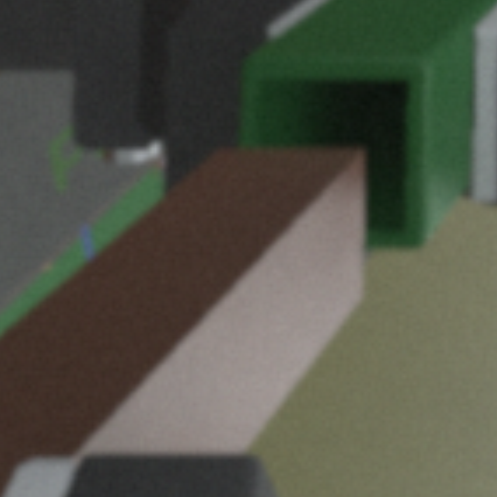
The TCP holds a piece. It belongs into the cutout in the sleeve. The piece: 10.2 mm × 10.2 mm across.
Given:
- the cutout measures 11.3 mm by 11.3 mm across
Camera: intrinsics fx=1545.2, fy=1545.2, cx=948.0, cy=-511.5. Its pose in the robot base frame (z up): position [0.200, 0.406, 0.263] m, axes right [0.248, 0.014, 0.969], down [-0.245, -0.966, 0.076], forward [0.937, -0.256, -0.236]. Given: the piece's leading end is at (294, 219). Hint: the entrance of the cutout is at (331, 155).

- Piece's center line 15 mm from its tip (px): (191, 326)
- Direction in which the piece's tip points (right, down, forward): [-0.01, 0.04, 1.00]
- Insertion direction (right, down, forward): [-0.01, 0.04, 1.00]
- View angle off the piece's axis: 31 degrees
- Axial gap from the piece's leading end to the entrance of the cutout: 7 mm
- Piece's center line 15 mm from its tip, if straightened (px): (191, 326)
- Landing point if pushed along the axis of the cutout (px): (334, 176)

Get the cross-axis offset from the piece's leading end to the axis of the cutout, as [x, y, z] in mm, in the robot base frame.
[0.4, 1.5, -0.3]

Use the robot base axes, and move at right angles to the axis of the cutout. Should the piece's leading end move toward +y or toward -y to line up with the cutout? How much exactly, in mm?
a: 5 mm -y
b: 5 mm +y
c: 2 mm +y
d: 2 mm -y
c

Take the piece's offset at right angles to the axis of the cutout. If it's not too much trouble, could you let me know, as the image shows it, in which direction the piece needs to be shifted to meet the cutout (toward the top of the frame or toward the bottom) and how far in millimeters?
Toward the top of the frame, 2 mm

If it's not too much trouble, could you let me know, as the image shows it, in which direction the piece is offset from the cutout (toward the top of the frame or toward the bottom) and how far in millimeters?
Toward the bottom of the frame, 2 mm

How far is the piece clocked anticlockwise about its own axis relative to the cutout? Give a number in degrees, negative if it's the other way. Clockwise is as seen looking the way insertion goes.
+1

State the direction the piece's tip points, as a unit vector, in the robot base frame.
[0.93, -0.29, -0.24]

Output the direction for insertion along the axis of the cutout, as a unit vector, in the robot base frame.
[0.93, -0.29, -0.24]
